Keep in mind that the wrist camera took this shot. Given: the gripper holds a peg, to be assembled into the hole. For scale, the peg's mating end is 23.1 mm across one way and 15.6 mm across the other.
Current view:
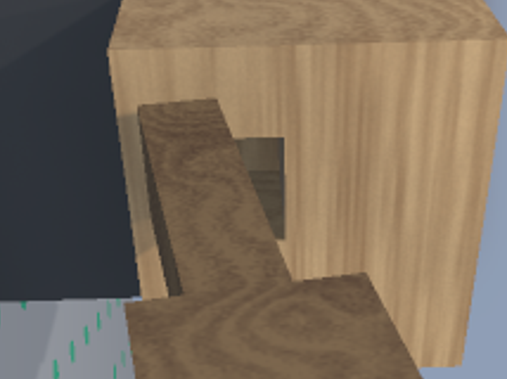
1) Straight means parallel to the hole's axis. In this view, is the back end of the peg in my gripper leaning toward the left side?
No
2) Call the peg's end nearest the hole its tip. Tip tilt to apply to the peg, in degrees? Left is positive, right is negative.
-10°
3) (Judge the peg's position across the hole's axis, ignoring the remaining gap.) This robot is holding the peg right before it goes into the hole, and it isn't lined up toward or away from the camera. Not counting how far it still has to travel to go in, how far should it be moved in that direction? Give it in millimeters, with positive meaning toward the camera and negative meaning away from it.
-8.1 mm
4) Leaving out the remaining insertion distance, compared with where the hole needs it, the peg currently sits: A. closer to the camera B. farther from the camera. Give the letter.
A
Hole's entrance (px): (247, 191)
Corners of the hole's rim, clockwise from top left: (206, 139), (284, 136), (285, 240), (214, 242)
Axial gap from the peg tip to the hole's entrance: 3.0 mm
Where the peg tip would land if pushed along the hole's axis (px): (182, 151)
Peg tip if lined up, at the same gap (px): (248, 198)
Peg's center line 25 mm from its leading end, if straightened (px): (176, 215)
